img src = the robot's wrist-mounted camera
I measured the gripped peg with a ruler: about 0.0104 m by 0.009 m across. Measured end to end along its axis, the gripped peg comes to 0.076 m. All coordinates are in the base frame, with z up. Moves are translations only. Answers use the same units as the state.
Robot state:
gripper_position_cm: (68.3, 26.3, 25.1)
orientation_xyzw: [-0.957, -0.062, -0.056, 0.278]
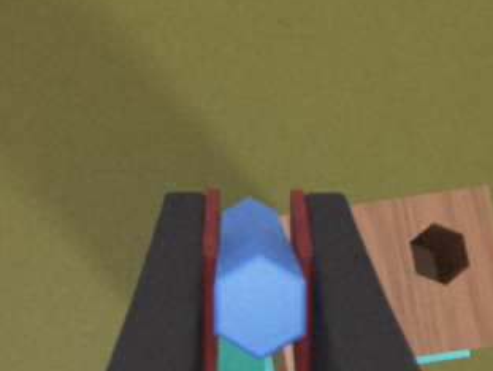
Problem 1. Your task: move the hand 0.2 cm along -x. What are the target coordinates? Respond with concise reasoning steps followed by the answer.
Now at (68.3, 26.3, 25.1)
Move by (-0.2, 0.0, 0.0)
x: 68.3 - 0.2 = 68.1
y: 26.3 + 0.0 = 26.3
z: 25.1 + 0.0 = 25.1
Final answer: (68.1, 26.3, 25.1)
